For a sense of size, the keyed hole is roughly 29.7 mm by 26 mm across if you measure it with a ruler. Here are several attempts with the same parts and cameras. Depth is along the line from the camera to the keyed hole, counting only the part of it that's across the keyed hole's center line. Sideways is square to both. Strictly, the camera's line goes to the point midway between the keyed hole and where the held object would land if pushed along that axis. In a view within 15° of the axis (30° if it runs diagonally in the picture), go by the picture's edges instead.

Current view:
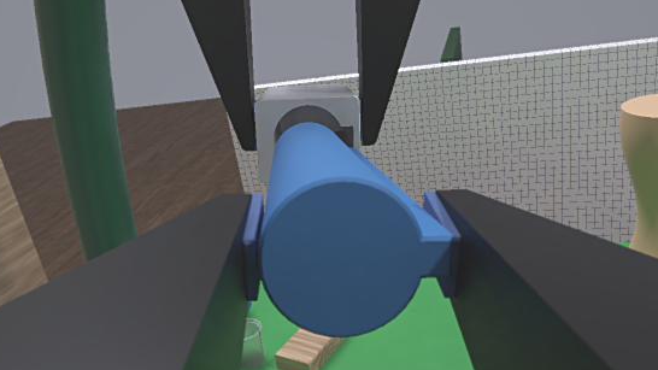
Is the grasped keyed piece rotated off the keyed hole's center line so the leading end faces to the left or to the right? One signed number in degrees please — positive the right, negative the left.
-2
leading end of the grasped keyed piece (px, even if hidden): (308, 157)
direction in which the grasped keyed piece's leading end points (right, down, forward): [-0.01, -0.20, 0.98]

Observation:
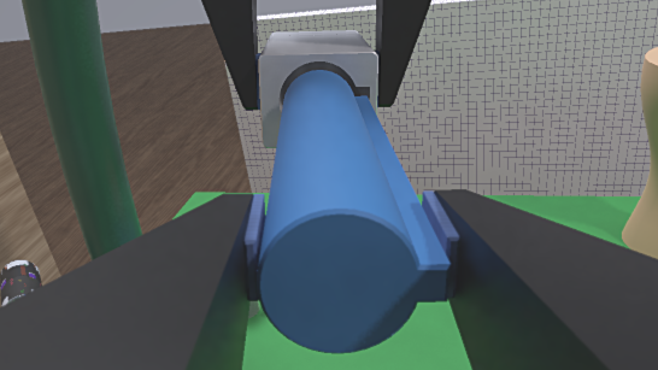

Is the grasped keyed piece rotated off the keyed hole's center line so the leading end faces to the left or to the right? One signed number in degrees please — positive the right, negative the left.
0
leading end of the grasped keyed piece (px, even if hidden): (319, 106)
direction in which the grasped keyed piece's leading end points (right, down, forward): [0.02, -0.37, 0.93]

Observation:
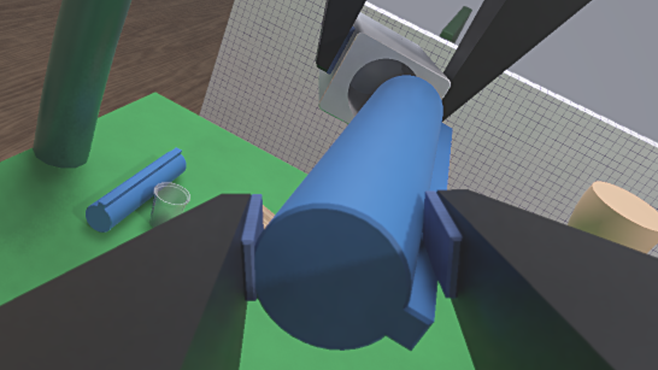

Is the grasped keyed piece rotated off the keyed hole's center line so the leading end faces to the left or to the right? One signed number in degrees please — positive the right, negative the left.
+10
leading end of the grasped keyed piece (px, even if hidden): (405, 111)
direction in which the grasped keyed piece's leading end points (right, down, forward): [0.27, -0.35, 0.90]

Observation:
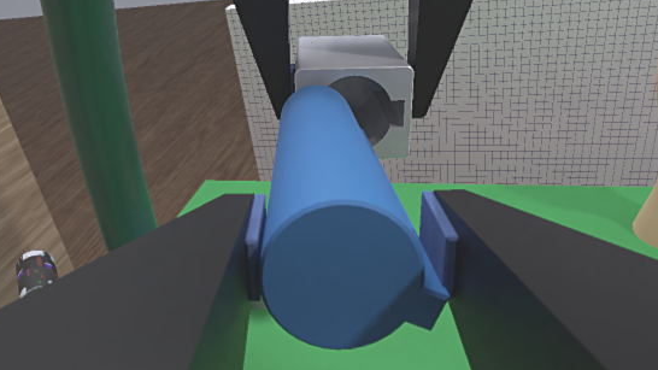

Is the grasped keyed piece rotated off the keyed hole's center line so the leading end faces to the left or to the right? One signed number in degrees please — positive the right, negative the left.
-2
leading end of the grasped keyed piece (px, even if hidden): (315, 120)
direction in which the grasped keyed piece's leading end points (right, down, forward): [0.01, -0.33, 0.95]

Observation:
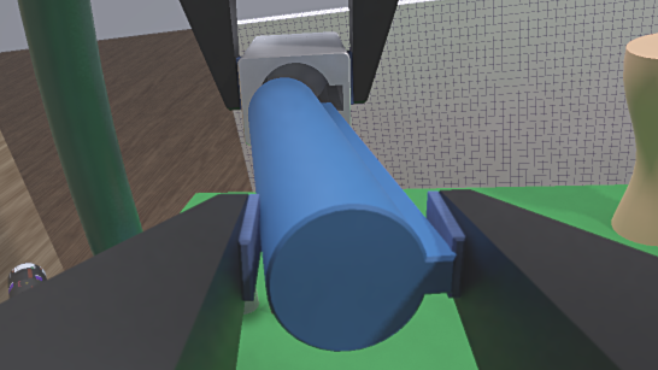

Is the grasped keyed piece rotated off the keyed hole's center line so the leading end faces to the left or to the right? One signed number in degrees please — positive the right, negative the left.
-6
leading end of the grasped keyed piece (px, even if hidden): (283, 113)
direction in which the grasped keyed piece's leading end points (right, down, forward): [-0.09, -0.35, 0.93]
